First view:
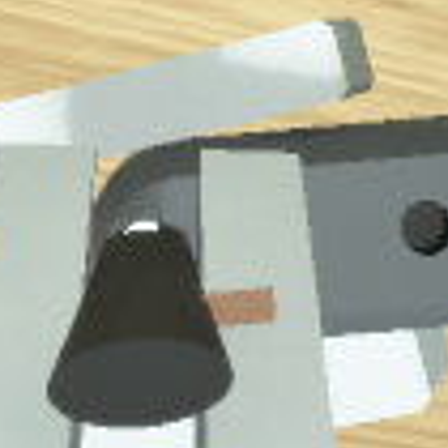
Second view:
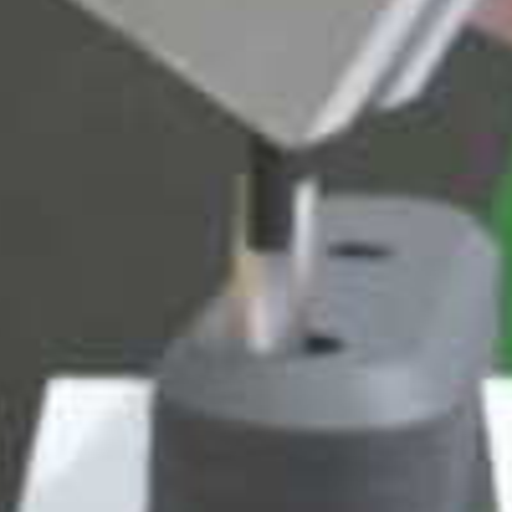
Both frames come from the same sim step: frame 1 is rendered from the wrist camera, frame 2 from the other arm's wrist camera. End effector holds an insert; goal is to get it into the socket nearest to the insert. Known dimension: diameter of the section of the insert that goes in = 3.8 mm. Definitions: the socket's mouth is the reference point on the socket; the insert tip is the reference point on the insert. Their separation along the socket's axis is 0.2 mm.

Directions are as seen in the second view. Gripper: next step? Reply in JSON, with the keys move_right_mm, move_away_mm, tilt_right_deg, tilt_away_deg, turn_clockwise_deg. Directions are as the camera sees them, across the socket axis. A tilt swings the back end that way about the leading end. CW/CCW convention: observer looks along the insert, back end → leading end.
{"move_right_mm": 1.7, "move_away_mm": 1.4, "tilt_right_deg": 0, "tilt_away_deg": -1, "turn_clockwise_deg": 0}
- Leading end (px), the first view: [144, 234]
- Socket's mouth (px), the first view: [166, 250]
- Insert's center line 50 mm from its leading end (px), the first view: [141, 357]
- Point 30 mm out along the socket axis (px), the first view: [159, 313]
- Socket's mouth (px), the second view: [301, 343]
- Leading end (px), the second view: [268, 346]
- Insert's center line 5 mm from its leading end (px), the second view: [274, 246]
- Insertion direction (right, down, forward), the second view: [-0.05, 1.00, 0.01]
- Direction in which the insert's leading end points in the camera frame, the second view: [-0.05, 1.00, -0.01]
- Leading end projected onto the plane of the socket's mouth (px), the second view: [268, 349]
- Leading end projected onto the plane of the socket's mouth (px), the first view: [145, 234]
